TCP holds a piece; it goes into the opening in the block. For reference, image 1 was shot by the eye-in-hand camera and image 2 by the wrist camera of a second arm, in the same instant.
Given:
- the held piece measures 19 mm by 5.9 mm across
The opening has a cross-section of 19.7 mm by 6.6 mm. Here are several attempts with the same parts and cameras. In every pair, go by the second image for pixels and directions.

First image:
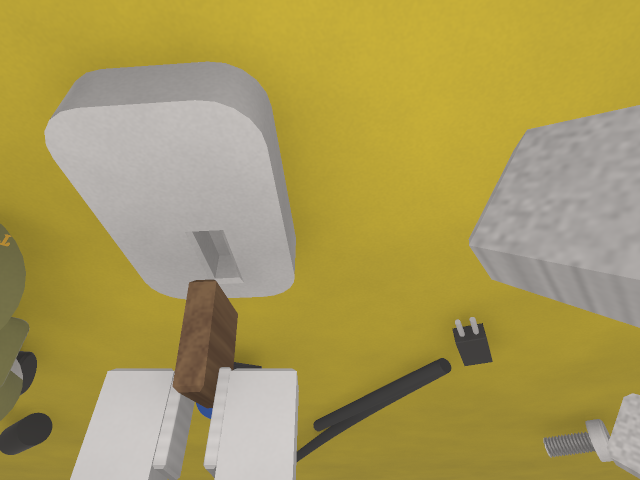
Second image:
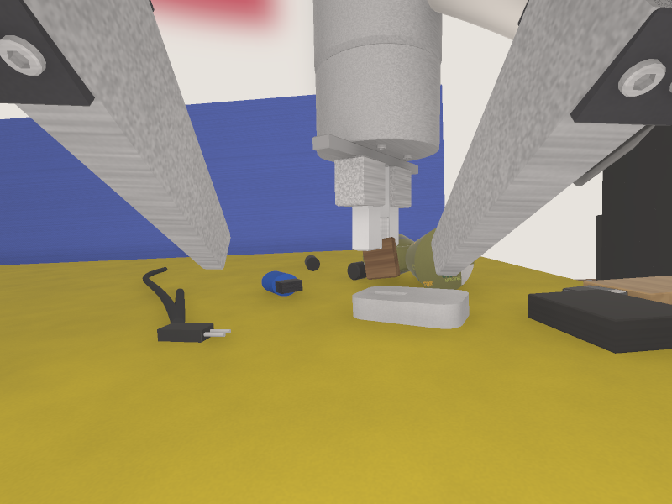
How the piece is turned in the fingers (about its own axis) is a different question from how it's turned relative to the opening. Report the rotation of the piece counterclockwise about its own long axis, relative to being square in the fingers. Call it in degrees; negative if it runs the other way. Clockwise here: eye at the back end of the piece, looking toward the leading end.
4

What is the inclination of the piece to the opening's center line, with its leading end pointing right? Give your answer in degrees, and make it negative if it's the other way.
7

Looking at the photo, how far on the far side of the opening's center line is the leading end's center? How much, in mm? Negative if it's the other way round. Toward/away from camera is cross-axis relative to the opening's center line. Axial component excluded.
0.1
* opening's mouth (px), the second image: (387, 293)
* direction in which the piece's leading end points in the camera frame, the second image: [0.16, 0.99, 0.02]
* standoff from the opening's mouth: 9.0 mm

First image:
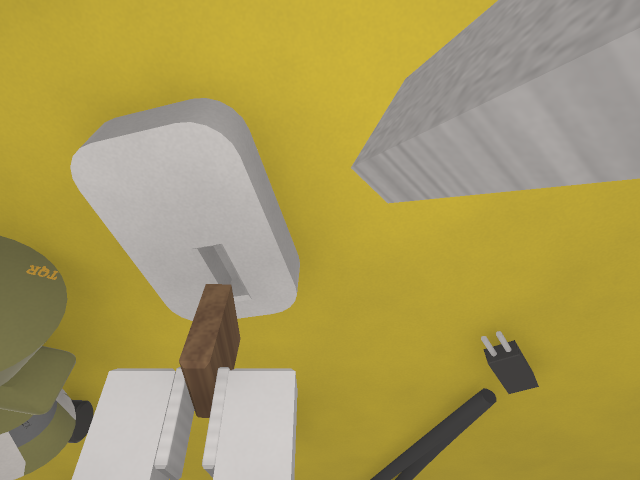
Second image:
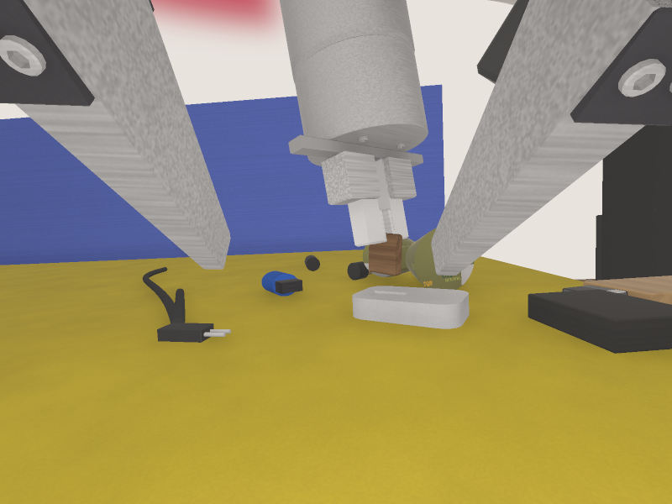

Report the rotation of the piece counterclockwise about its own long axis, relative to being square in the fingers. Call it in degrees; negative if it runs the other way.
0

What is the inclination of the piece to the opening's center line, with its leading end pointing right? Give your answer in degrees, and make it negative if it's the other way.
-3

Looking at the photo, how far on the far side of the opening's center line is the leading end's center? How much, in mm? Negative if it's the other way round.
-3.0
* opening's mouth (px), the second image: (387, 293)
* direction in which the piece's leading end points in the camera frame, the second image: [0.01, 0.99, 0.14]
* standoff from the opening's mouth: 12.3 mm

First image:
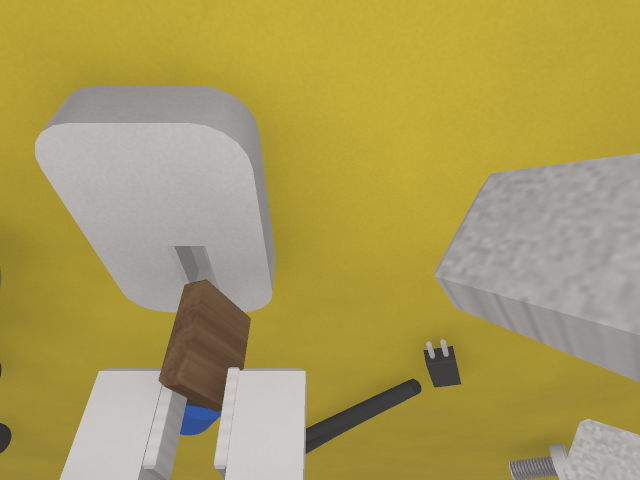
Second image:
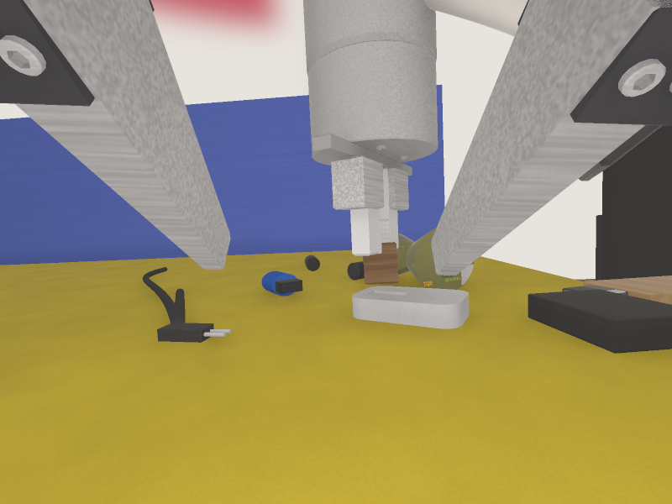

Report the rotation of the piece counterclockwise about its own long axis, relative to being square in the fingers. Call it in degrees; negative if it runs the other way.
23

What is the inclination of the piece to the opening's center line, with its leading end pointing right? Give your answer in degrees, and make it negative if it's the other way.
2

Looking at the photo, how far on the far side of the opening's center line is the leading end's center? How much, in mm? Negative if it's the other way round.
-6.1
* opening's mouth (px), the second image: (387, 293)
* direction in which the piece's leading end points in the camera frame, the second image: [0.07, 1.00, 0.03]
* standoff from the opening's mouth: 7.0 mm

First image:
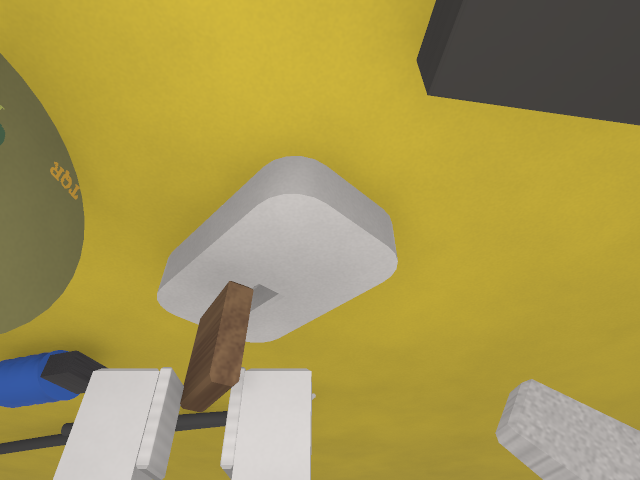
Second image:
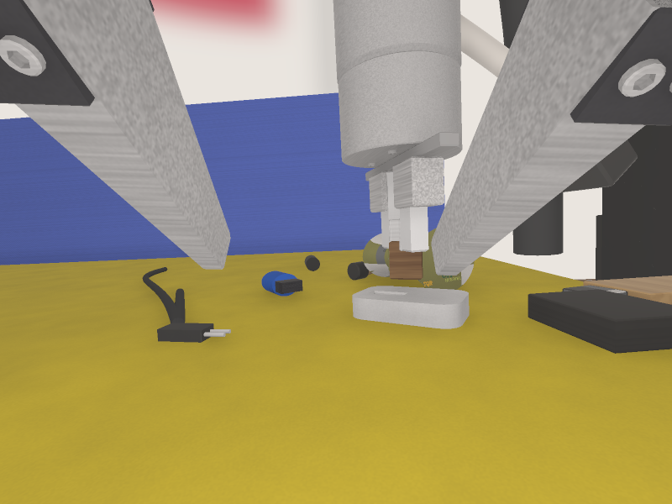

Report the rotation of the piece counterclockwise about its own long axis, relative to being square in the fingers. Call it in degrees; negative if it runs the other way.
-32

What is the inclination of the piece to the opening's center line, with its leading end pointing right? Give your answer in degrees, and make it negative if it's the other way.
0

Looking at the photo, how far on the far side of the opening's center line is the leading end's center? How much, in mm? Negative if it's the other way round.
7.4
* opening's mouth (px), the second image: (387, 293)
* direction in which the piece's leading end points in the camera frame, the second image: [0.04, 1.00, 0.05]
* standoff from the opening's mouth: 6.9 mm

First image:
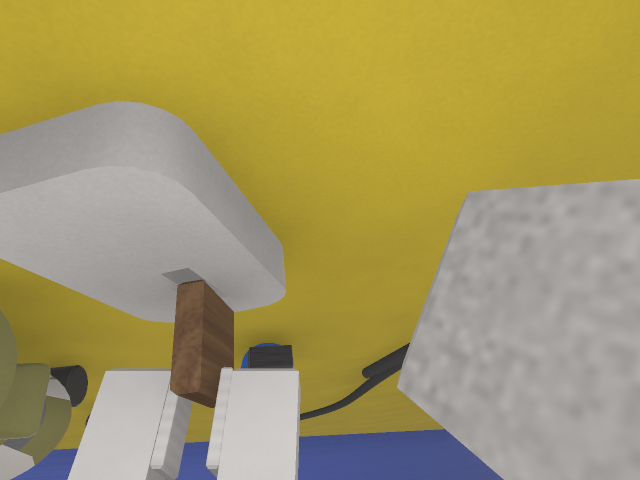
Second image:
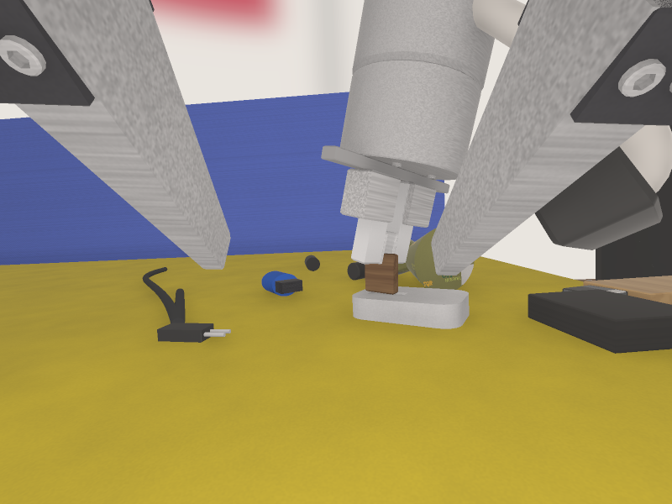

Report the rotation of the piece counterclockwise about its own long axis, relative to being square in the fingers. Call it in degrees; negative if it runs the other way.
9

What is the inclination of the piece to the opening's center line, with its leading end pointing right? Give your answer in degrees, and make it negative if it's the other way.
-2

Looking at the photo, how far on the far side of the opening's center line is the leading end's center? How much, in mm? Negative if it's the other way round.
0.4
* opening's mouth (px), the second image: (387, 293)
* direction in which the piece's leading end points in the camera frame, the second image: [0.02, 0.99, 0.11]
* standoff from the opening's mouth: 0.5 mm

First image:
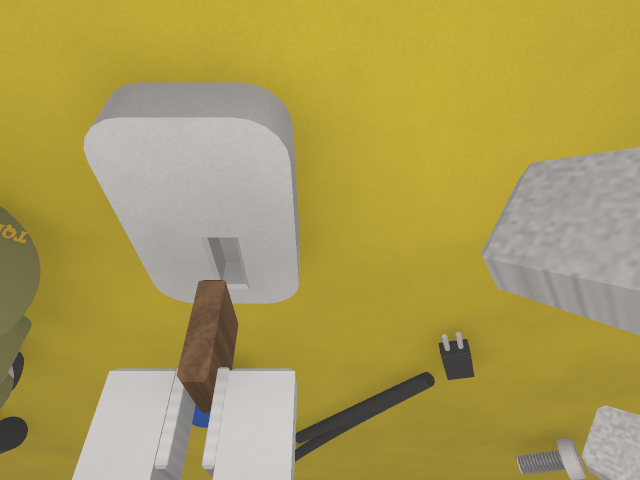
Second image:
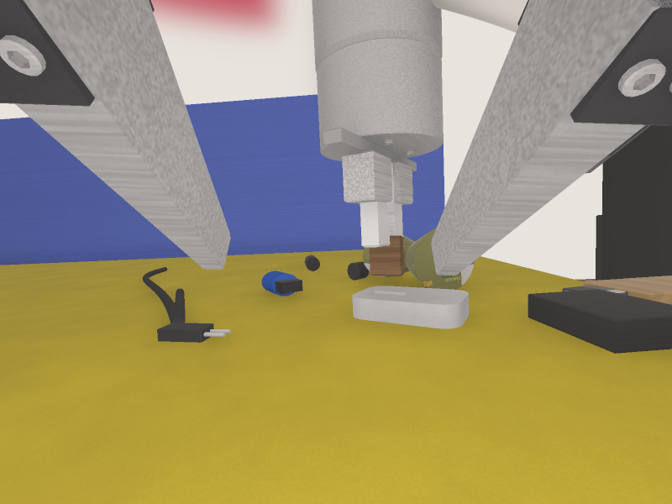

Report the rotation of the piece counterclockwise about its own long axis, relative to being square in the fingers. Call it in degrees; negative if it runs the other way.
0

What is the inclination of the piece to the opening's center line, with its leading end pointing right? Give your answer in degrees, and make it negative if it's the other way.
0

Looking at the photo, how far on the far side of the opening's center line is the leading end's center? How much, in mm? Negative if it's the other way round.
0.0
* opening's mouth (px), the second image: (387, 293)
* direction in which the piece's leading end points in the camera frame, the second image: [0.05, 1.00, 0.07]
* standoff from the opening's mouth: 10.6 mm
